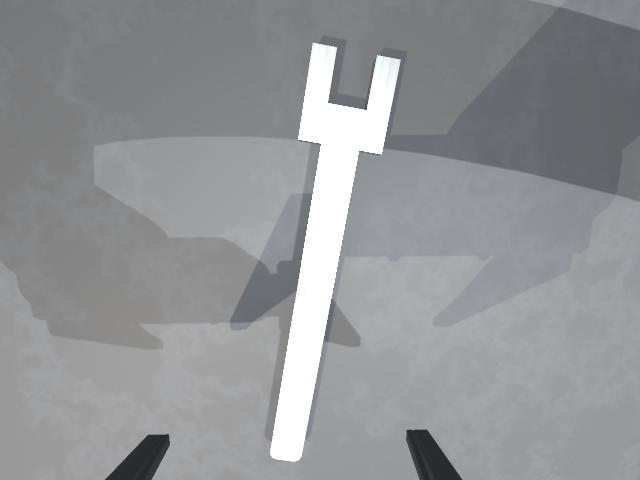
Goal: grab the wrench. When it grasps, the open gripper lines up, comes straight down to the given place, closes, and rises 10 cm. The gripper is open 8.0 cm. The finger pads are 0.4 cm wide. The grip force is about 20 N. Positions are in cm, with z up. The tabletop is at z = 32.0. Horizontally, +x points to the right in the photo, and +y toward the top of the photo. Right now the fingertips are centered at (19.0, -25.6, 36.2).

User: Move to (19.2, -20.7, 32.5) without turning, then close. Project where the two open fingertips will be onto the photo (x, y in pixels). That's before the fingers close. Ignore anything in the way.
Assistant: (201, 268) and (393, 265)

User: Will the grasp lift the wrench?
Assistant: Yes.

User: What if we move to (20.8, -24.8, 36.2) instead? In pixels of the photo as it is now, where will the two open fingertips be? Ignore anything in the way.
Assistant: (220, 418) and (458, 414)

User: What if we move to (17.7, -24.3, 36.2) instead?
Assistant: (125, 405) and (367, 401)

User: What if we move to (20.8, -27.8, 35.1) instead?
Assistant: (233, 465) and (442, 460)

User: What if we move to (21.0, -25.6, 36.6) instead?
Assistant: (225, 448) and (468, 443)

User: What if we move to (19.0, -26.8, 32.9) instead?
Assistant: (203, 404) and (385, 401)

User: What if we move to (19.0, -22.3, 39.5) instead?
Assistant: (93, 426) and (452, 420)
